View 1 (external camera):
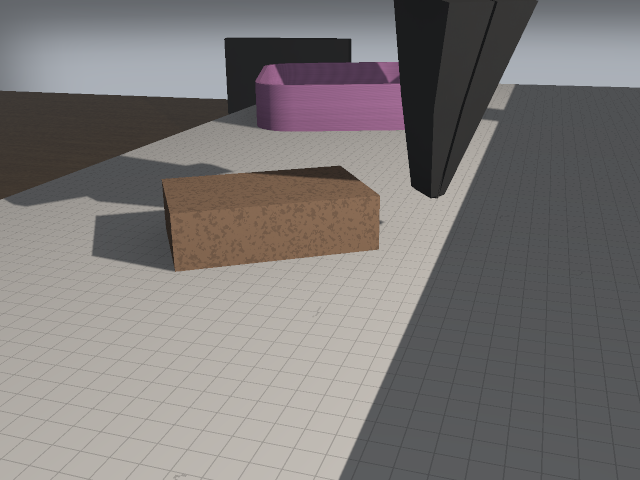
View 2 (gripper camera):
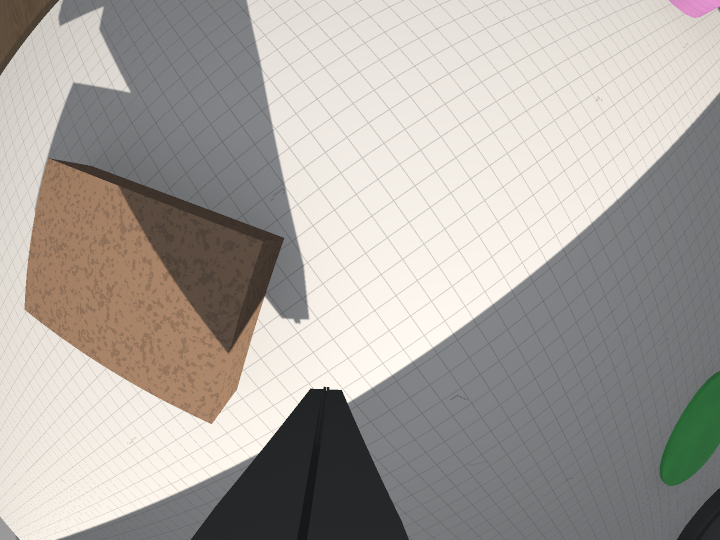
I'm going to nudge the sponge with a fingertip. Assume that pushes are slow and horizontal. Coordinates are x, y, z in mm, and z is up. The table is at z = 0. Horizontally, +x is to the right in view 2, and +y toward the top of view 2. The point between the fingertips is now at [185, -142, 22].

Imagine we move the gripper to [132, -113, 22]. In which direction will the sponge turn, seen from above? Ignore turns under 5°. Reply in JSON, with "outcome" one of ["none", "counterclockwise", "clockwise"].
{"outcome": "none"}

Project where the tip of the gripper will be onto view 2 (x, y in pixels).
[175, 321]
